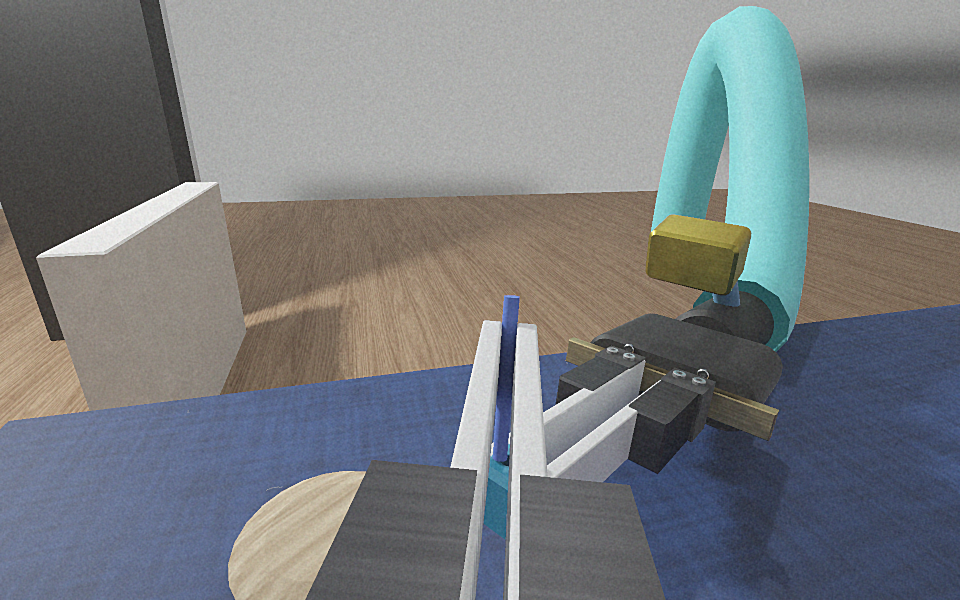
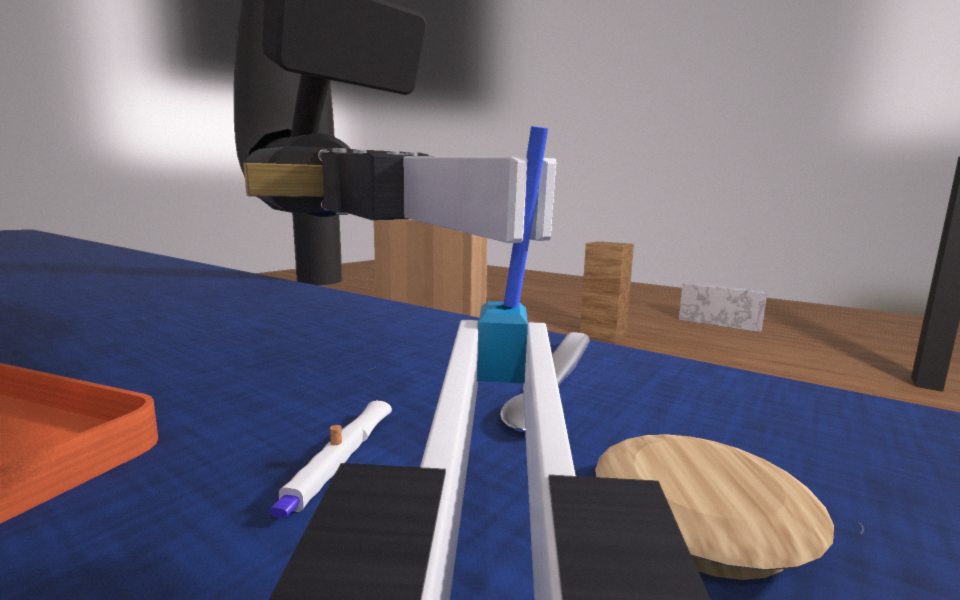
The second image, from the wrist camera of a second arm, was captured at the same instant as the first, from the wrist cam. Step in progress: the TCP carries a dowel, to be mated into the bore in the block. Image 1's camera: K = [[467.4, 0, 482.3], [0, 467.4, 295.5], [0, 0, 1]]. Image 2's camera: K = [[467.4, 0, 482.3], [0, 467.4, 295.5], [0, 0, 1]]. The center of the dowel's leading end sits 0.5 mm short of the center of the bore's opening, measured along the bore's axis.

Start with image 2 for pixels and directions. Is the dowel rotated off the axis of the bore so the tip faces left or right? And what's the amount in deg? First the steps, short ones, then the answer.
Tip at (511, 304)
30 mm back along its center line: (529, 190)
If it were straight, that would be at (516, 187)
The difference has a component of 13.1 px right
At about 4.11 px/mm, that's 13.1 / 4.11 = 3.2 mm
Its back end leans asin(3.2 / 30) = 6° that way, so its tip points left
Answer: Left, 6°
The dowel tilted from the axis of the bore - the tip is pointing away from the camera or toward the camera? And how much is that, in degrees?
Away, 8°
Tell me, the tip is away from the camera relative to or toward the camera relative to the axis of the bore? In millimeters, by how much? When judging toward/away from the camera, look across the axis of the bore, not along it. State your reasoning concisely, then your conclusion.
Image 2: tip at (511, 304), bore at (503, 307)
Image 1: tip at (499, 457), bore at (508, 460)
Let g be the gap along the axis, d the offset away from image 2's camera, and s the offset to the right in image 2
s ≈ 1.9 mm
In image 2 it looks 0.9 mm out along the axis: 0.96 g + 0.27 d = 0.9
In image 1 it looks 0.4 mm out along the axis: 0.78 g - 0.5 d + 0.36 s = 0.4
Solving: g = 0.5 mm, d = 1.4 mm
Answer: Away, 1.4 mm
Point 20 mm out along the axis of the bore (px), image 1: (513, 395)
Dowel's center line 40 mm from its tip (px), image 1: (510, 313)
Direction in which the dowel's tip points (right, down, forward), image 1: [-0.06, 0.99, 0.16]
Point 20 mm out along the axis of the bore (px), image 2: (506, 230)
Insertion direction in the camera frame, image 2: [-0.03, 0.97, 0.25]
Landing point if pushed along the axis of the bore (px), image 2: (511, 305)
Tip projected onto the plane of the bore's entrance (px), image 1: (499, 459)
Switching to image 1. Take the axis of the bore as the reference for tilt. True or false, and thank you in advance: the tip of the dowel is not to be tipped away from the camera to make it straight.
False
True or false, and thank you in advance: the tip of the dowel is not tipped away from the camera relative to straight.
True
